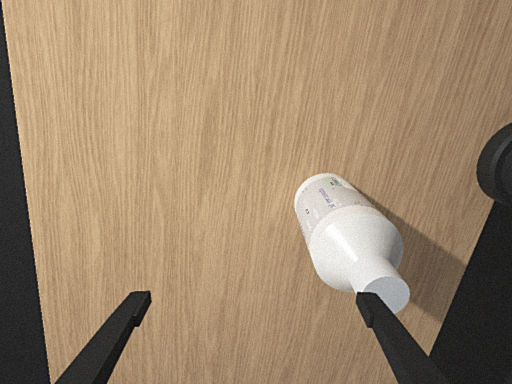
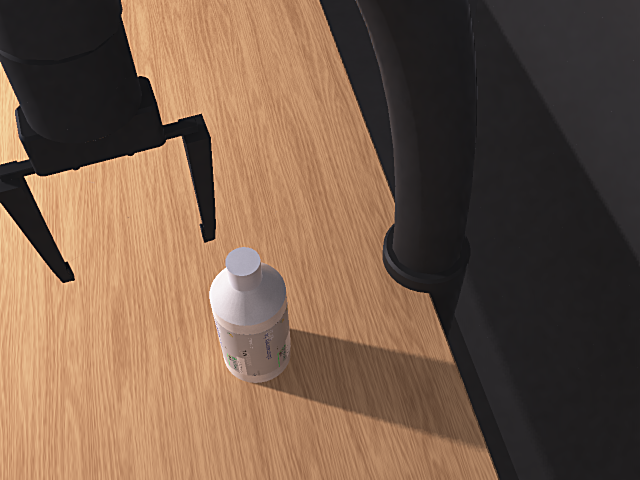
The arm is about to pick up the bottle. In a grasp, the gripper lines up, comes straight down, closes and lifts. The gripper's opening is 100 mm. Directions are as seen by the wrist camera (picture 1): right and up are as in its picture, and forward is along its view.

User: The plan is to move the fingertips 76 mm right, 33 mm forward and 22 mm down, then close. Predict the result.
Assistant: It slips out as the fingers close.

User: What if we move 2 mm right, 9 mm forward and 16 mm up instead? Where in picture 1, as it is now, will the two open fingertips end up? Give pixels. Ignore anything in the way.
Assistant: (161, 258) and (354, 259)

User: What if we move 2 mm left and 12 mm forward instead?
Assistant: (156, 287) and (344, 288)

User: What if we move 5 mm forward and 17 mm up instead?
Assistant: (155, 258) and (352, 259)
